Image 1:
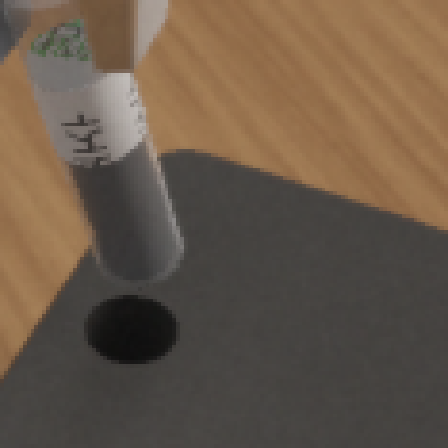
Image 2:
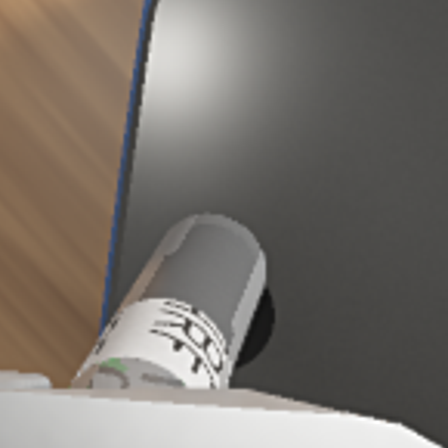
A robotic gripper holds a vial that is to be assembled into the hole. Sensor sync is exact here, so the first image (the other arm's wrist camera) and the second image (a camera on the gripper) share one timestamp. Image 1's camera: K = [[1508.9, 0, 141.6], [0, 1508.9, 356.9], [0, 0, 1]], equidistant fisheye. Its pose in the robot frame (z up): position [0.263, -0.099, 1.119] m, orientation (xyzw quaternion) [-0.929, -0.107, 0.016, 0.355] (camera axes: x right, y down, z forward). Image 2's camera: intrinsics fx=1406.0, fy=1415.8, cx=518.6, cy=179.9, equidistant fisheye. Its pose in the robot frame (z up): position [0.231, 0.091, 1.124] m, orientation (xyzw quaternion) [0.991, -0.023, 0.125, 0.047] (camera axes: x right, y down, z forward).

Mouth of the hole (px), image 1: (131, 329)
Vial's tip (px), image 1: (141, 256)
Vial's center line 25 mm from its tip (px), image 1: (106, 151)
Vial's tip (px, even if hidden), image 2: (212, 265)
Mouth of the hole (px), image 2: (217, 315)
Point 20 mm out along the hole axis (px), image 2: (224, 347)
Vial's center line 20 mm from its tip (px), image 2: (181, 326)
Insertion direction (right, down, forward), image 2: [-0.25, -0.09, 0.96]
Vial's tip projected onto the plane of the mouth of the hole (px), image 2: (209, 255)
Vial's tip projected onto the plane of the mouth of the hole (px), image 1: (138, 293)

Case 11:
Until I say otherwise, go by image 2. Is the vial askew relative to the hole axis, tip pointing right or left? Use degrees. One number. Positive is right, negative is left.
12

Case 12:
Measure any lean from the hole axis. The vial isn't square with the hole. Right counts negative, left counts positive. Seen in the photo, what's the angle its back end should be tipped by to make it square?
-12°

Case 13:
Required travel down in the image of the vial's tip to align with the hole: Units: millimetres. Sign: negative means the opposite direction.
7.7

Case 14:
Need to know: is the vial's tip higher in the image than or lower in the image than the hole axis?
Higher

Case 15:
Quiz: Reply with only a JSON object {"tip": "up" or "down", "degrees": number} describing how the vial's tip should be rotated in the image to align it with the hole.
{"tip": "down", "degrees": 11}

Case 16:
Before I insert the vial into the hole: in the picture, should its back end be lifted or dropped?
Lifted

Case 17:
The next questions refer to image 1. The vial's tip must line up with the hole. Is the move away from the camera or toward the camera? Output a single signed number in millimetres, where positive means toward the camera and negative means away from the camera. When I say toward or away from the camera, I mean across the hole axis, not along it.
7.7

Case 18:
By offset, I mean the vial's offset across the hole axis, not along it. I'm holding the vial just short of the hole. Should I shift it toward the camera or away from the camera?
I should shift it toward the camera.

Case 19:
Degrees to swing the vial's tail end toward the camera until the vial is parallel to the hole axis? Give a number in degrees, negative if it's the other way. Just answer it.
-8
